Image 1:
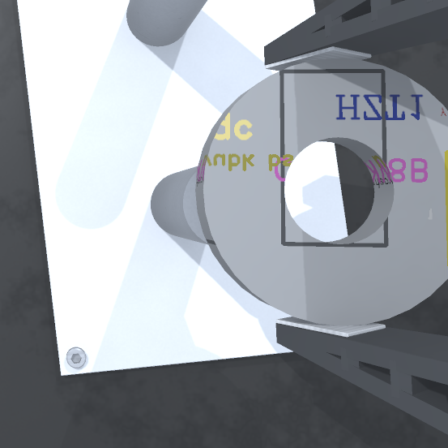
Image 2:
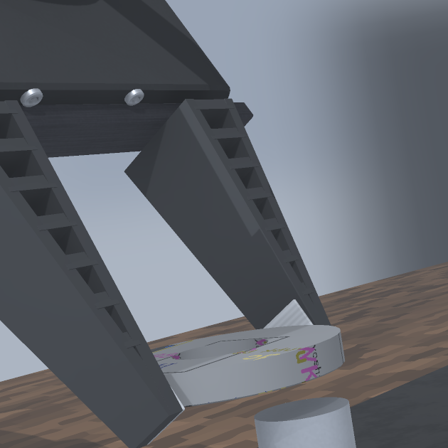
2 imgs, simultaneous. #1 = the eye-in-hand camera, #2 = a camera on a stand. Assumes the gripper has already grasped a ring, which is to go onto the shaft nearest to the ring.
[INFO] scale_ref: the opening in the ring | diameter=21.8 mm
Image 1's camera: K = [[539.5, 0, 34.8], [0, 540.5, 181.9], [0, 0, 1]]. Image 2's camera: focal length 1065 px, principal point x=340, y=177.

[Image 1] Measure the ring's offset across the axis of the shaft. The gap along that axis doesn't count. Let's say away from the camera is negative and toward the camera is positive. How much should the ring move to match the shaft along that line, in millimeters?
+18 mm
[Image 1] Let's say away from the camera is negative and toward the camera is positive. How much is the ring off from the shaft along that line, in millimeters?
-18 mm
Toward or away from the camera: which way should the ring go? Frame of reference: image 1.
Toward the camera
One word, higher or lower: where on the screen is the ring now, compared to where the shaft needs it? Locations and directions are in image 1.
higher
